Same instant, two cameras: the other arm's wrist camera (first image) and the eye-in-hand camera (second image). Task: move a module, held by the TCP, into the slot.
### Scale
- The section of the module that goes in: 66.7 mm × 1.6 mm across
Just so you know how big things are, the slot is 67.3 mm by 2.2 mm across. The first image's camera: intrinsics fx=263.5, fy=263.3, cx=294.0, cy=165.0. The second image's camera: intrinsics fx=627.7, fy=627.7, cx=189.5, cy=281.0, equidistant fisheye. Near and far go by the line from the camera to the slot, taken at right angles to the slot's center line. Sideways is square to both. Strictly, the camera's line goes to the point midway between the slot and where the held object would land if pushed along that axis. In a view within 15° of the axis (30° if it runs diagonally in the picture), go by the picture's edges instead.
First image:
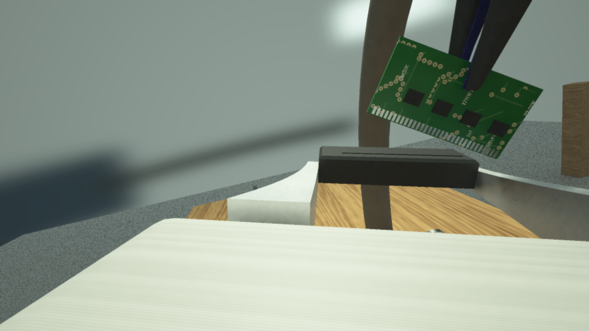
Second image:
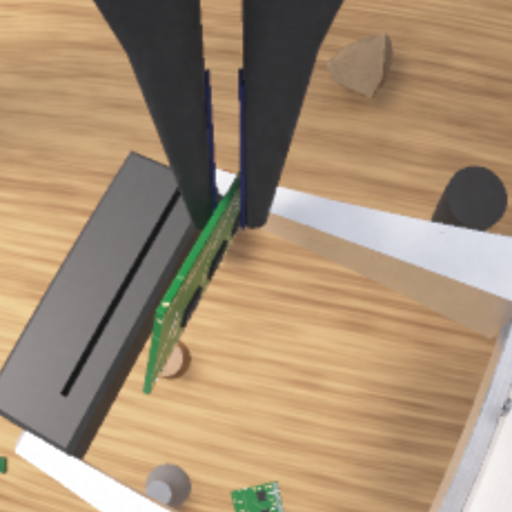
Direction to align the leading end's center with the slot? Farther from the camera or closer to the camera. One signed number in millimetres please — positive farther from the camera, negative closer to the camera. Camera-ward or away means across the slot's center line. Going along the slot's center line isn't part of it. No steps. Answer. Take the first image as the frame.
19

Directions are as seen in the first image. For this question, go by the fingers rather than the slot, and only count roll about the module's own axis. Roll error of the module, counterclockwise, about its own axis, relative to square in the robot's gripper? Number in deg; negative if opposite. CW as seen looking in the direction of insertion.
-24

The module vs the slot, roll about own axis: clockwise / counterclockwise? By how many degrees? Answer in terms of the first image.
3° counterclockwise

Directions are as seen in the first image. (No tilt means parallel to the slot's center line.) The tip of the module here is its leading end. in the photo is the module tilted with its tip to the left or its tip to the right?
left

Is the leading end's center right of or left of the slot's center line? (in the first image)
Right

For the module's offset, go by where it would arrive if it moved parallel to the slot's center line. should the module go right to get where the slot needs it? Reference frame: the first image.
no
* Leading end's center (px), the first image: (431, 135)
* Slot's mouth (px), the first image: (400, 154)
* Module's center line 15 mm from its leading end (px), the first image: (448, 105)
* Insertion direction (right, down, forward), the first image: [0.00, 0.96, 0.28]
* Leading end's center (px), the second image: (207, 281)
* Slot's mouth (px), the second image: (124, 285)
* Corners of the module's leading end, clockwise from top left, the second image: (251, 194), (257, 197), (151, 391), (144, 388)
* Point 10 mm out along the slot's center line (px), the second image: (118, 273)
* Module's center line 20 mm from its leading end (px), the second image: (222, 230)
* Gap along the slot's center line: 15 mm
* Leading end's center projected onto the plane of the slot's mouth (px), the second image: (210, 299)
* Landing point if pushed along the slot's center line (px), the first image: (427, 165)

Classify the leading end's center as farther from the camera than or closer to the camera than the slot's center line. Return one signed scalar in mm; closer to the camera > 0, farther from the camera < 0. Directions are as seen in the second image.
12

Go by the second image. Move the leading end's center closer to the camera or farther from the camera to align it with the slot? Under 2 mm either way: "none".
Farther
